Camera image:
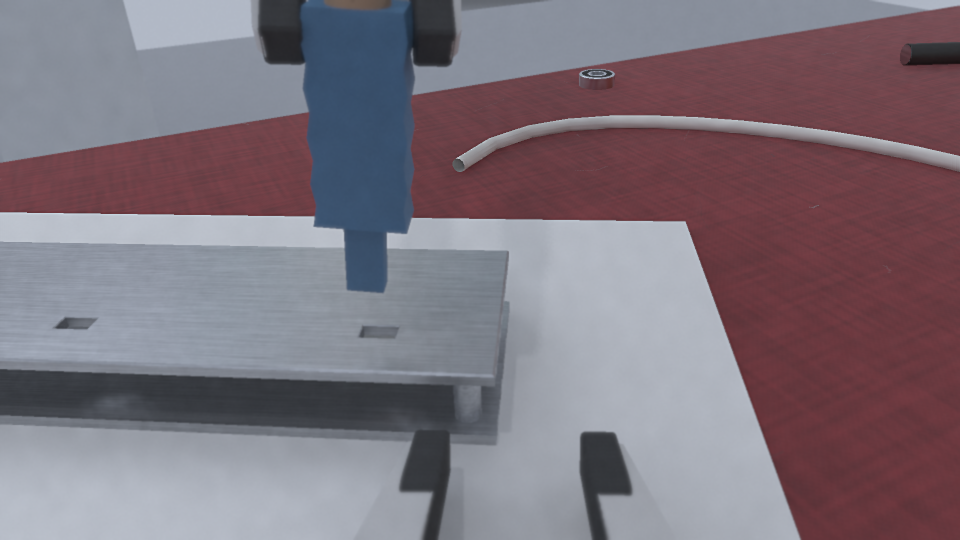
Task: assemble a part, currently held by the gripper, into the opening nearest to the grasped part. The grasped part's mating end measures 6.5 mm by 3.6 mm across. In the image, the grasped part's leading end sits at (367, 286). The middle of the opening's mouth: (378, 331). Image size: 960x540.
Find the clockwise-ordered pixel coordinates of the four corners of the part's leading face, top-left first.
(351, 279), (387, 282), (384, 293), (346, 290)

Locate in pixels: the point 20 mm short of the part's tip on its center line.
(364, 183)

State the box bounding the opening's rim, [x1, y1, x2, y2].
[358, 325, 398, 338]

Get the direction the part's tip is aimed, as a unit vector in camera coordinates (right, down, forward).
[-0.06, 0.84, 0.53]

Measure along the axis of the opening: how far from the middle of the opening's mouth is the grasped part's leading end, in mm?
11 mm

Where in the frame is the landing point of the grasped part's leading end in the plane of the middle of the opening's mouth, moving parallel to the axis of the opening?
(373, 335)

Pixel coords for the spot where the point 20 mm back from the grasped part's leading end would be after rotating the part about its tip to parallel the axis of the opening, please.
(353, 181)

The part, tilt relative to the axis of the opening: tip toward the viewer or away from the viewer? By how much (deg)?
3° away

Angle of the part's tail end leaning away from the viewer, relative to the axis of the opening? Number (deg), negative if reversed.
-3

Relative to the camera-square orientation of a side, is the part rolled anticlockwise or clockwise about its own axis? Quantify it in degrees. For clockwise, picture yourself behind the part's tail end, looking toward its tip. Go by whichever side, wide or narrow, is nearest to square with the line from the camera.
12° clockwise

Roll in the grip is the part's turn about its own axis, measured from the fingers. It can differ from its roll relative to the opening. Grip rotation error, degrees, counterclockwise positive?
-12°

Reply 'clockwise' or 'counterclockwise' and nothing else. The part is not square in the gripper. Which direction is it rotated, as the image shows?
clockwise

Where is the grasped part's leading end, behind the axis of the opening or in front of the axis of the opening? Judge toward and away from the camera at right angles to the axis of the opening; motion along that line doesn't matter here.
In front

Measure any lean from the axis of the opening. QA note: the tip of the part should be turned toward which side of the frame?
Right

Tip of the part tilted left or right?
Left
